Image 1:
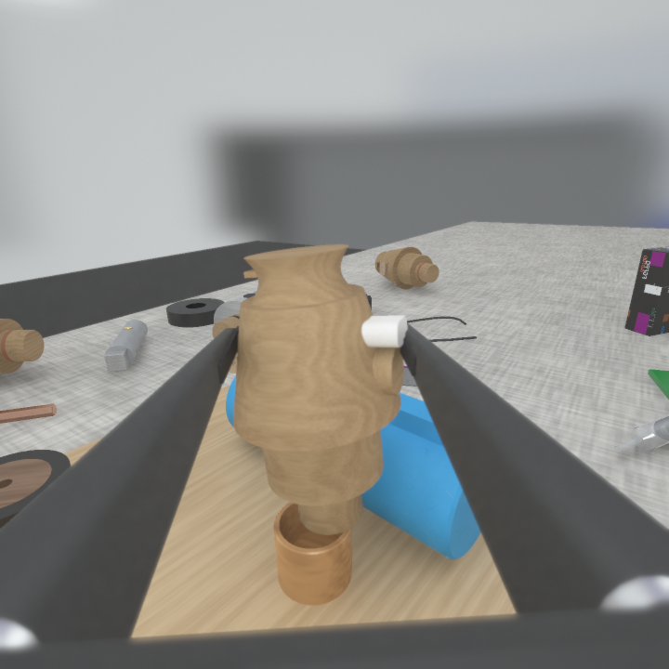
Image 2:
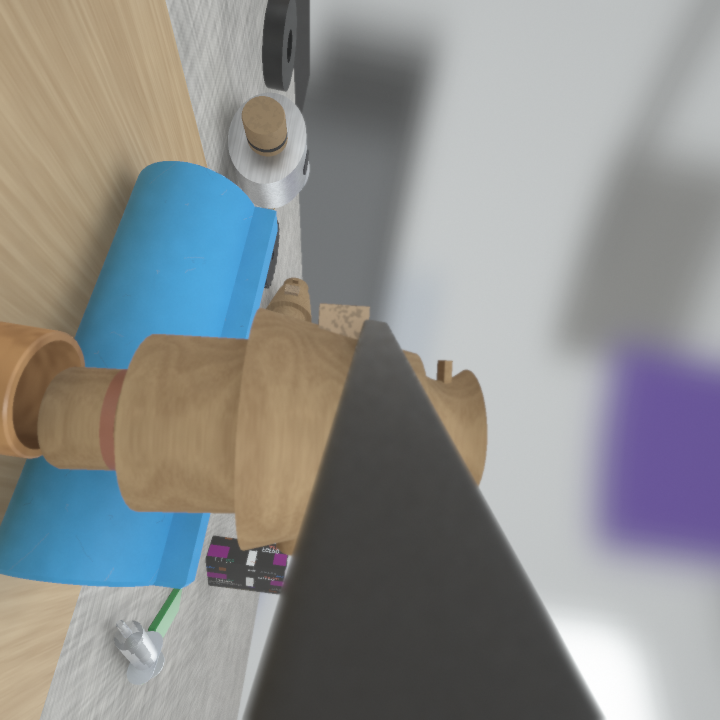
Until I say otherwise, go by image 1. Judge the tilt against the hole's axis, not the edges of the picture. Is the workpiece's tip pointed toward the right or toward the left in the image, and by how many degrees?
Toward the right, 5°
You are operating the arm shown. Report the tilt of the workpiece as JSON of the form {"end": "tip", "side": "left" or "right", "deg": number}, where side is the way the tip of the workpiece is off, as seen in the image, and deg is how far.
{"end": "tip", "side": "right", "deg": 5}
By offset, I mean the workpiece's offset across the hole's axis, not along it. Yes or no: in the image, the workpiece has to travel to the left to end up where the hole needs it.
Yes
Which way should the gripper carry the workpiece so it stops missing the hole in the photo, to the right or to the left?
It should carry it to the left.
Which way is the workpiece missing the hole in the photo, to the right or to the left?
It's missing it to the right.
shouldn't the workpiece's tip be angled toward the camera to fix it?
no
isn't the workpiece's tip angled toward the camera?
yes
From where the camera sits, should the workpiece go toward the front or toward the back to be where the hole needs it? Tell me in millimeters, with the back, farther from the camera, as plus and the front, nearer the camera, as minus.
-2.0 mm
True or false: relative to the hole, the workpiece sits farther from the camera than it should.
True
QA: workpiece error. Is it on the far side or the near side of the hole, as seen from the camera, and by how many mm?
Far side, 2.0 mm
